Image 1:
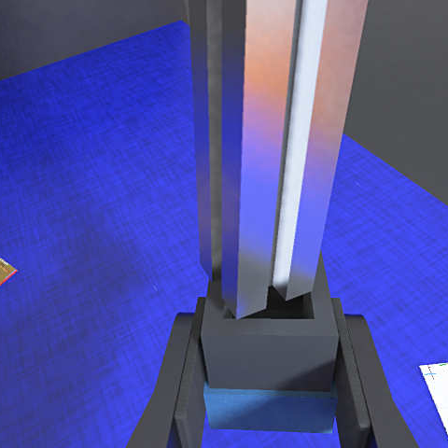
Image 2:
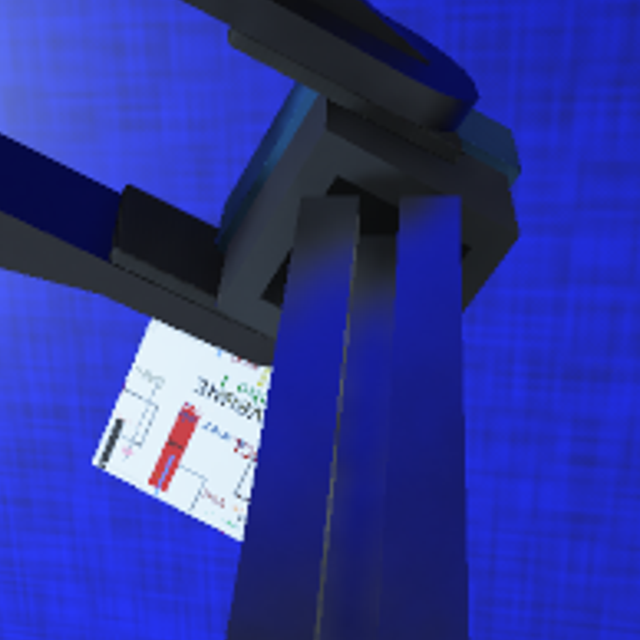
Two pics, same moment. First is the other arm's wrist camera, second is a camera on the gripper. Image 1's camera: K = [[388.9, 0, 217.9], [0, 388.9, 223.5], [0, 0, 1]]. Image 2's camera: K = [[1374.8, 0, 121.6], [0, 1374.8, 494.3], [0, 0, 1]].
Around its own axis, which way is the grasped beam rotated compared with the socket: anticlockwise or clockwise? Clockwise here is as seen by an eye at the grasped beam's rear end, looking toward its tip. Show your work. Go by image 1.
Across its tip, its midline runs from (216, 289) to (288, 264)
Matched to the socket, that would run from (213, 274) to (295, 278)
So it's rolled about 30° anticlockwise
=> Anticlockwise
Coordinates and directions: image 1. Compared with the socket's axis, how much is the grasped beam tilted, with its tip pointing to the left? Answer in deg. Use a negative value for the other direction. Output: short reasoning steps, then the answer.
Tip at (253, 276)
50 mm back along its center line: (268, 59)
If it were straight, that would be at (244, 60)
The difference has a component of 23.7 px to the right
At about 5.96 px/mm, that's 23.7 / 5.96 = 4.0 mm
Its rear end leans asin(4.0 / 50) = 5° that way, so its tip points to the left
=> +5
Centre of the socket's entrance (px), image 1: (267, 286)
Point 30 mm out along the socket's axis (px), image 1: (265, 179)
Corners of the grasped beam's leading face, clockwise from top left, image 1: (199, 263), (267, 242), (312, 290), (236, 319)
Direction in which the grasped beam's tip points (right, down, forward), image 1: [0.00, 0.81, 0.58]
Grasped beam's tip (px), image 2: (376, 265)
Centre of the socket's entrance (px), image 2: (363, 273)
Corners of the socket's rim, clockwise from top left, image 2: (337, 174), (471, 247), (386, 364), (259, 298)
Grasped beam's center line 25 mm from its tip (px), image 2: (369, 368)
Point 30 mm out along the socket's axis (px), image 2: (362, 383)
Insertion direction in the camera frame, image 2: [0.14, -0.57, 0.81]
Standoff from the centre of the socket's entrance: 3.1 mm
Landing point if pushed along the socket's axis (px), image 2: (376, 255)
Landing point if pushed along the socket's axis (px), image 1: (254, 285)
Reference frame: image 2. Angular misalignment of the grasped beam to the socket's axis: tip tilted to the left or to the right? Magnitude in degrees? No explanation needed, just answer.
Right, 2°
